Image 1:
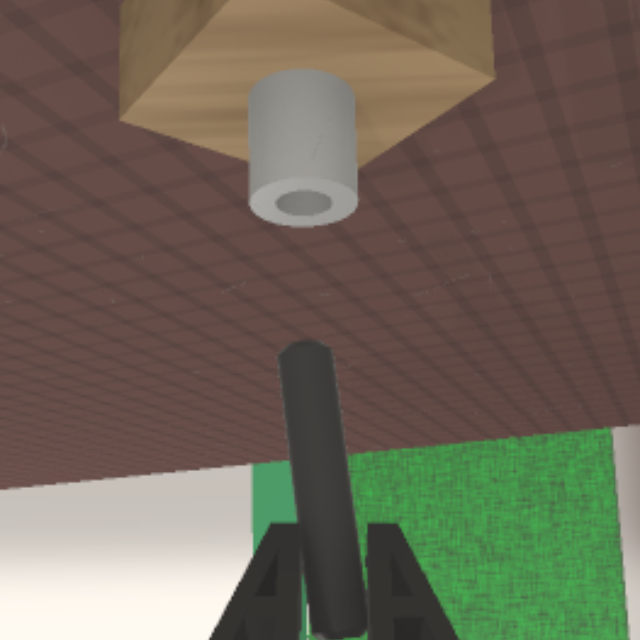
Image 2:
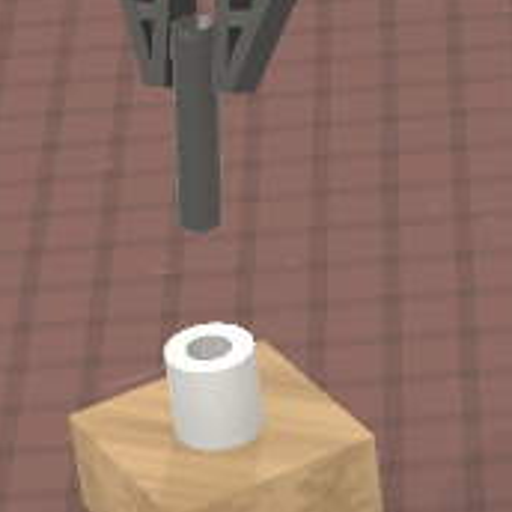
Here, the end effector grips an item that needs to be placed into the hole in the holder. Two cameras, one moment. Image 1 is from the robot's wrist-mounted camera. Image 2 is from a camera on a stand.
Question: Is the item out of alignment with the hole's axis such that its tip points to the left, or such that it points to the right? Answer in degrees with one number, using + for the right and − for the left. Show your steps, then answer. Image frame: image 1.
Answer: Tip at [303, 346]
30 mm back along its center line: [330, 551]
If it were straight, that would be at [309, 553]
The difference has a component of 21.6 px to the right
At about 7.19 px/mm, that's 21.6 / 7.19 = 3.0 mm
Its rear end leans asin(3.0 / 30) = 6° that way, so its tip points to the left
Answer: -6

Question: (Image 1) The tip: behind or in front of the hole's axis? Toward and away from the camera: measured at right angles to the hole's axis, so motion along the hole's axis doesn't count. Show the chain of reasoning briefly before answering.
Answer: Image 1: tip at [303, 346], hole at [304, 203]
Image 2: tip at [200, 225], hole at [208, 347]
Let g be the gap along the axis, d the offset away from image 1's camera, and s the offset to the right in image 1
s ≈ -0.5 mm
In image 1 it looks 20.0 mm out along the axis: 0.9 g + 0.43 d = 20.0
In image 2 it looks 22.3 mm out along the axis: 0.85 g - 0.46 d - 0.27 s = 22.3
Solving: g = 24.0 mm, d = -3.8 mm
Answer: in front

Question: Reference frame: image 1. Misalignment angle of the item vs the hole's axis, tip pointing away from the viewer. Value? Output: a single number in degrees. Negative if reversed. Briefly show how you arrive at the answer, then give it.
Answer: If it were straight, the item would be seen about 73° from end-on
It's seen about 73° from end-on
Its rear end leans 73 - 73 = 0°
Answer: 0
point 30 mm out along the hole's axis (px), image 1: [308, 392]
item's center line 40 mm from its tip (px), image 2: [194, 32]
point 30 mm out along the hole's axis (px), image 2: [189, 207]
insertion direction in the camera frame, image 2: [0.09, 0.84, 0.54]
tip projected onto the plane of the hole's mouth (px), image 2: [215, 336]
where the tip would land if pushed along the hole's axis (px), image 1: [300, 192]

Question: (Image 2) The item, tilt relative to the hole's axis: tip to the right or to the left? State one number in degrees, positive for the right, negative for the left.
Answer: -5

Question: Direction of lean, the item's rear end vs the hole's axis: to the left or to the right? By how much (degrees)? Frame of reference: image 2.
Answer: right, 5 deg

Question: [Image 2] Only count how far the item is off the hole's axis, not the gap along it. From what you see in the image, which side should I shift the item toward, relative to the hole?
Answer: The left

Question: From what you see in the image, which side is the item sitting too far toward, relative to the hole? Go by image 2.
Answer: The right
